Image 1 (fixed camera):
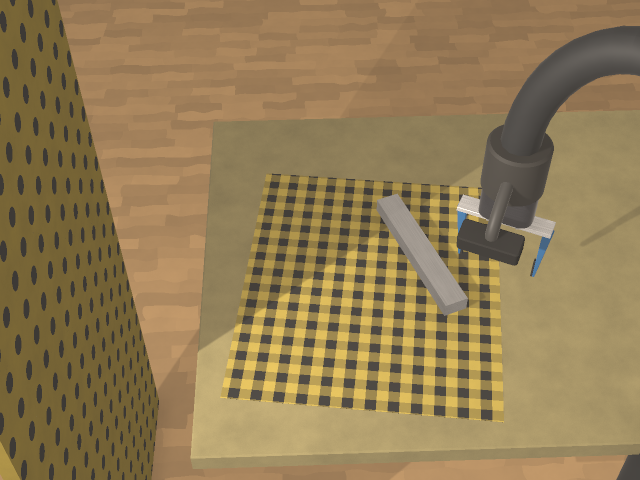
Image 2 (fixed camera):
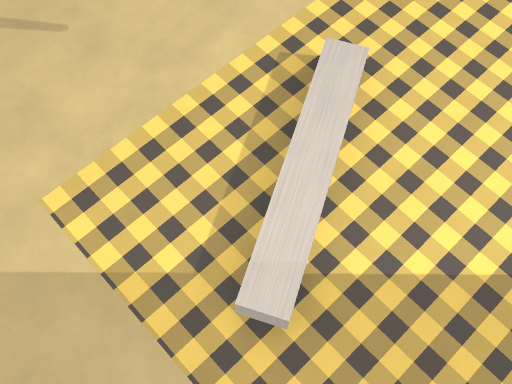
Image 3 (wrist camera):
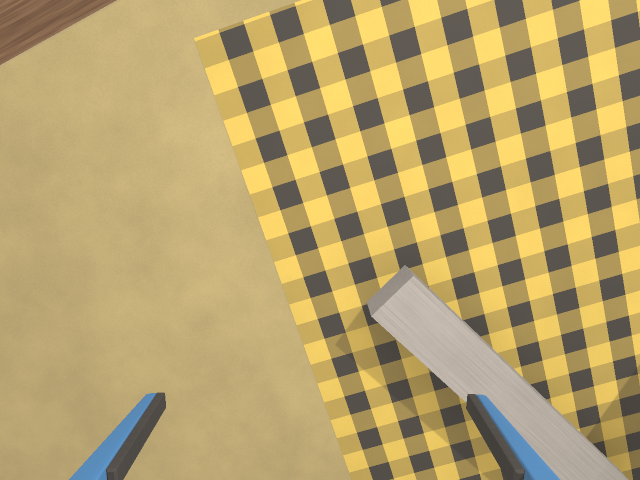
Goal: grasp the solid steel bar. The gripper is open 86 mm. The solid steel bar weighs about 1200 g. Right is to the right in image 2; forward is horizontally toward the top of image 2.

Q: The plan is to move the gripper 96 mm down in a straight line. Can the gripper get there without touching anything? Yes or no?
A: Yes
